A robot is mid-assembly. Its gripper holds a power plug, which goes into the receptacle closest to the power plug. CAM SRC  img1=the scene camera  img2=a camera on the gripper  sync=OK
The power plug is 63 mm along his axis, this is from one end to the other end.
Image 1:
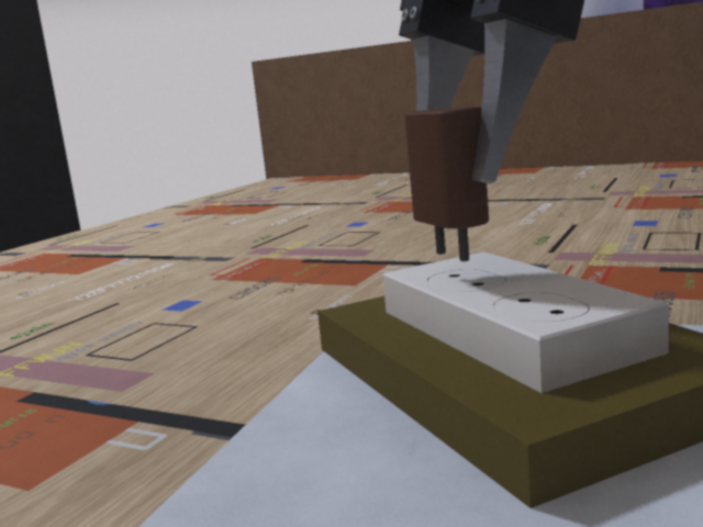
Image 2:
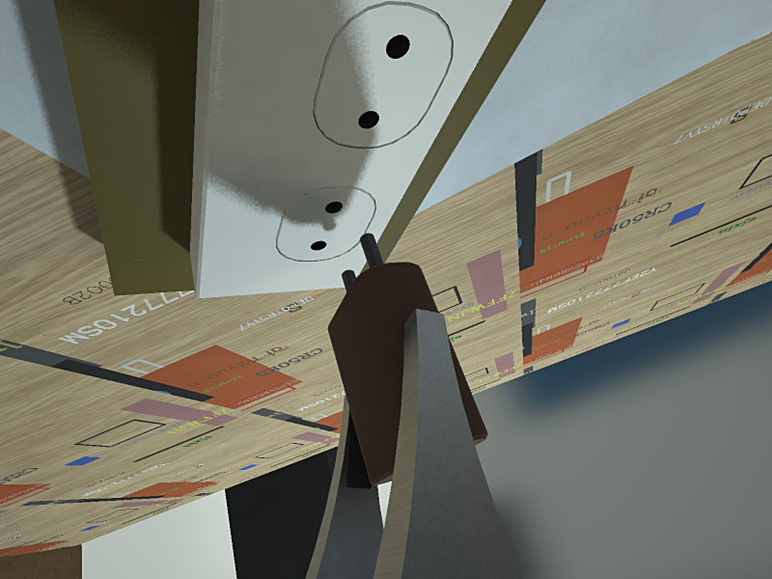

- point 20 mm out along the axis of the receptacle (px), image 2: (342,280)
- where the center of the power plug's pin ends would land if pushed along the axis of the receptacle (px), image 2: (346,225)
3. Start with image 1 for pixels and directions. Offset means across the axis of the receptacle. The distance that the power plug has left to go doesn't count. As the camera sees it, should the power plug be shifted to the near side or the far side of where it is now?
the far side
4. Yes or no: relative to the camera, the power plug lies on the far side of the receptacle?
No
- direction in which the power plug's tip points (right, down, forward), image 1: [0.11, 0.97, 0.23]
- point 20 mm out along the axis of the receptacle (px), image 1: (463,236)
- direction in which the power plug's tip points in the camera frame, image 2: [-0.30, -0.85, 0.44]
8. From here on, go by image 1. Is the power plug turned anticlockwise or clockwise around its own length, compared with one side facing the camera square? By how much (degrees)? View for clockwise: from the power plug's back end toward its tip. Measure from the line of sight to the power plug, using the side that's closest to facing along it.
31° anticlockwise
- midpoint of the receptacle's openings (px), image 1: (465,279)
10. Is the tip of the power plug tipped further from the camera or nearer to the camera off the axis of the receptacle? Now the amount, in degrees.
0°
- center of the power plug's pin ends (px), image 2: (356,255)
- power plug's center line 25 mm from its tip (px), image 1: (448,200)
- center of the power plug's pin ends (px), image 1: (452,257)
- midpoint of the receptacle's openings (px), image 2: (325,227)
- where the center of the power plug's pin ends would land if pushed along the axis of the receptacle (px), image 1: (454,283)
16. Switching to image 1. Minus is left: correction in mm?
5 mm
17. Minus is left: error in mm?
-5 mm
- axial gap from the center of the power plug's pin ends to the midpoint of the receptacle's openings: 12 mm
